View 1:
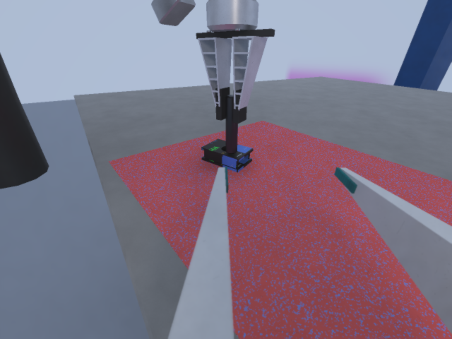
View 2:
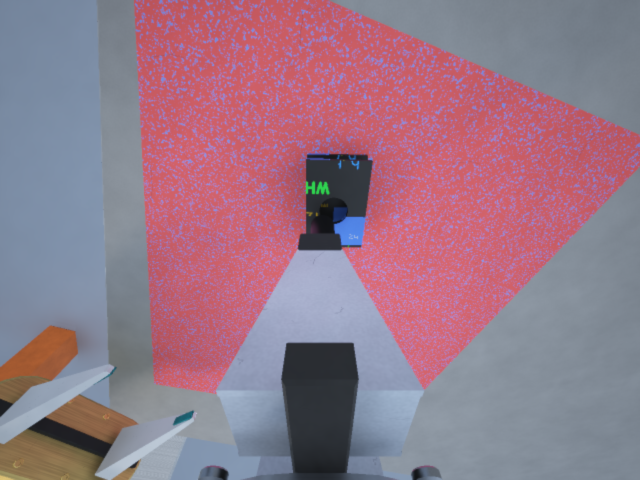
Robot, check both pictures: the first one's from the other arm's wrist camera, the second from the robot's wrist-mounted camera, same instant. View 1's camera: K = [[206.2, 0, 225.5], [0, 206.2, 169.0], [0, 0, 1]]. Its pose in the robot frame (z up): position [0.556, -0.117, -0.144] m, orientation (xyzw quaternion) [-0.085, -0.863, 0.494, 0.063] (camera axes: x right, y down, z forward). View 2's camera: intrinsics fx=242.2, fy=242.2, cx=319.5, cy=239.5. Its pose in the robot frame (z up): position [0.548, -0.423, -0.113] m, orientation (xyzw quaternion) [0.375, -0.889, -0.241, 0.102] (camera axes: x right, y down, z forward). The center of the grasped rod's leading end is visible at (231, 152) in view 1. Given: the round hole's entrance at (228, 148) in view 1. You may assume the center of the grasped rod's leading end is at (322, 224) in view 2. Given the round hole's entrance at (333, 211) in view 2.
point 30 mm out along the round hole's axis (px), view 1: (228, 128)
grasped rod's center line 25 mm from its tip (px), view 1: (231, 135)
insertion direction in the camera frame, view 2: [0.00, -0.50, 0.86]
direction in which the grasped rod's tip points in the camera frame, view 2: [0.00, -0.48, 0.88]
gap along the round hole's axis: 0.03 cm
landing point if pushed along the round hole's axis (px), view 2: (322, 224)
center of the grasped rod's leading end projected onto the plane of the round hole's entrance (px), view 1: (231, 152)
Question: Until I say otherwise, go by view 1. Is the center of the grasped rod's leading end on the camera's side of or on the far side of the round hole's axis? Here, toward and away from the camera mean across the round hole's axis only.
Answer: camera's side
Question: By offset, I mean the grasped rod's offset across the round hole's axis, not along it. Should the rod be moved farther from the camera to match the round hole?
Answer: Yes
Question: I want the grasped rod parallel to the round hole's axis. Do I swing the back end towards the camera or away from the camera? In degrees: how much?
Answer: 1° towards
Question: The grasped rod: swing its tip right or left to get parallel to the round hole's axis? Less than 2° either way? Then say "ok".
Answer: ok
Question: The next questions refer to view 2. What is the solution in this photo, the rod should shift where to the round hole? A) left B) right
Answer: B
